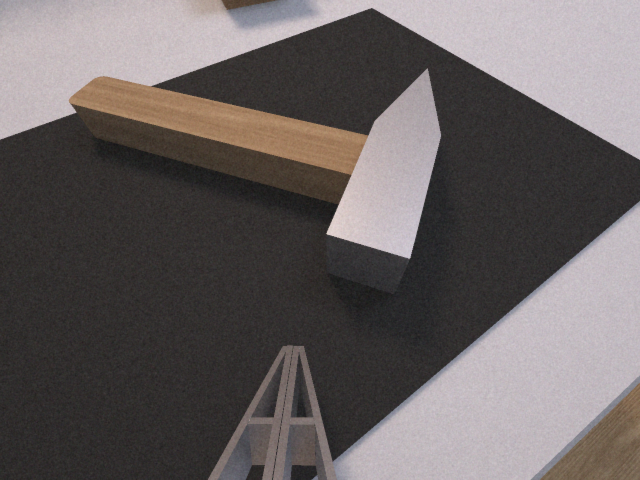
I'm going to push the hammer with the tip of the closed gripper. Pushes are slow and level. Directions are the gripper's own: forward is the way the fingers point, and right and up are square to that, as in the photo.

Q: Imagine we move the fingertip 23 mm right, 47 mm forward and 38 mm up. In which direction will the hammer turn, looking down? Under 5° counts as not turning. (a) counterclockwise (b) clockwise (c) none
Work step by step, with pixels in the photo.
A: The push goes from [293, 361] to [358, 208].
In the photo, it goes mostly up.
The center of mass is at [374, 176]. Projected to the push's height, it's at [373, 181].
The push's line passes through the center of mass.
Pushing up, through the center of mass, slides it with almost no turn.
Answer: c

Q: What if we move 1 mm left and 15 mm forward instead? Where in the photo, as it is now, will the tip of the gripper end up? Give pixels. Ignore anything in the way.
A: [294, 333]
